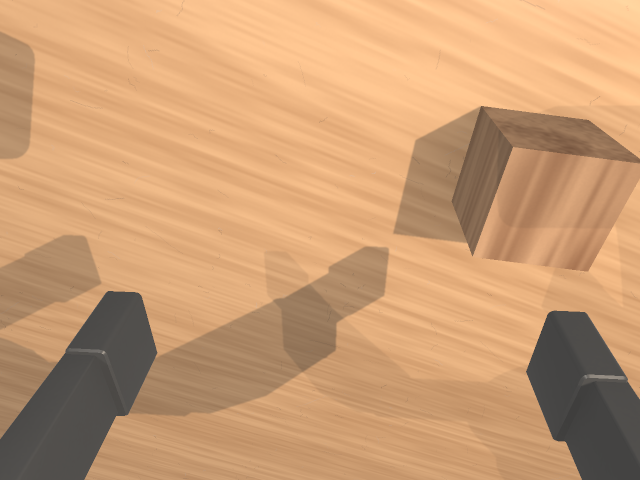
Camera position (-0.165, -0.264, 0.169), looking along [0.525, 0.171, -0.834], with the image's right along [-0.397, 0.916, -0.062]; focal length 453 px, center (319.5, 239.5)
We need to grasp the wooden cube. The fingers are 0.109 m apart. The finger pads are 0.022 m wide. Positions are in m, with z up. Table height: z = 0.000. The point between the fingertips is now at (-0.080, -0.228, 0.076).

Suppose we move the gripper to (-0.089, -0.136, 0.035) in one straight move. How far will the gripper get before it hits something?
All the way
